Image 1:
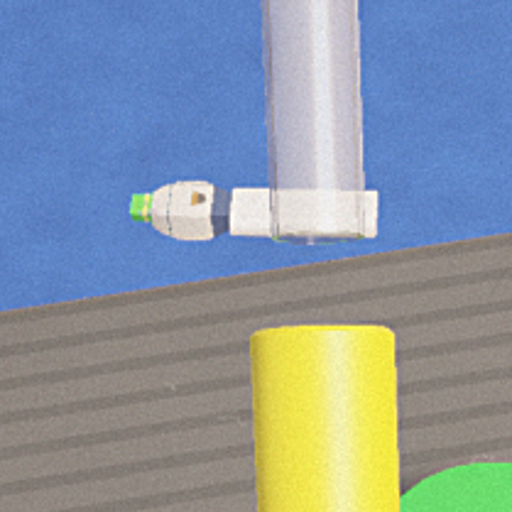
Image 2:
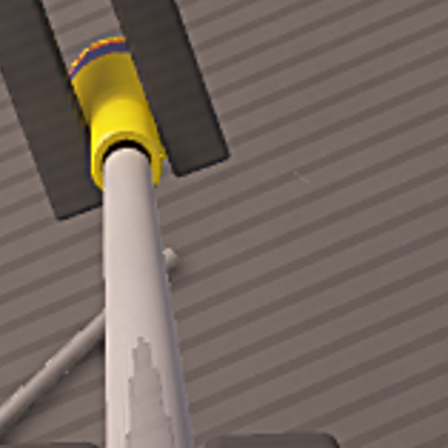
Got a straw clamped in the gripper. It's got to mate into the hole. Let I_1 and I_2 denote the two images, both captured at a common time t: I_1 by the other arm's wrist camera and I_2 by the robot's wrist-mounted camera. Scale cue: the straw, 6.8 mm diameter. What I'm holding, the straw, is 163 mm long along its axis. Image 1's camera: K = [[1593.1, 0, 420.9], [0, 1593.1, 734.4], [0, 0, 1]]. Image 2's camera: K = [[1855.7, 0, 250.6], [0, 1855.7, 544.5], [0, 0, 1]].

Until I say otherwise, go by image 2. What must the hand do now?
It's lined up and straight, so guide it straight in.
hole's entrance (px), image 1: (321, 331)
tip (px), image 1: (318, 237)
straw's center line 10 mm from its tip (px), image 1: (312, 92)
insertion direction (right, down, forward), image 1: [0.03, 0.98, 0.17]
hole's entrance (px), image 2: (127, 164)
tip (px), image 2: (127, 172)
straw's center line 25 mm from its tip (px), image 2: (130, 205)
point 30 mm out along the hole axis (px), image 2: (130, 202)
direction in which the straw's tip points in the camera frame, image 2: [-0.08, -0.36, 0.93]
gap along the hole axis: 6.6 mm
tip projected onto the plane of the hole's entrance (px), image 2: (127, 164)
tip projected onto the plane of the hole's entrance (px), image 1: (321, 331)
